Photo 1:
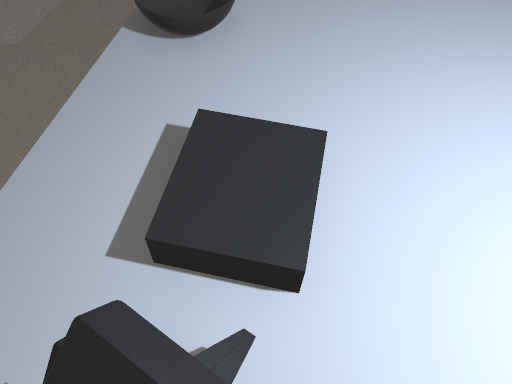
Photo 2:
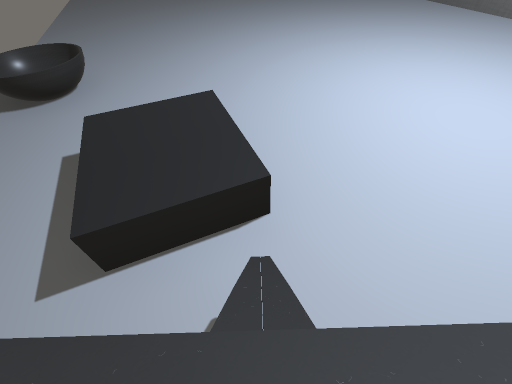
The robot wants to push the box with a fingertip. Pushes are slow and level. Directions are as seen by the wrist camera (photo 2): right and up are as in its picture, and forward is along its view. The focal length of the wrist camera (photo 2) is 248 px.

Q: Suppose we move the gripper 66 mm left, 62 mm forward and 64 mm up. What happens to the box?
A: It slides along with almost no turn.
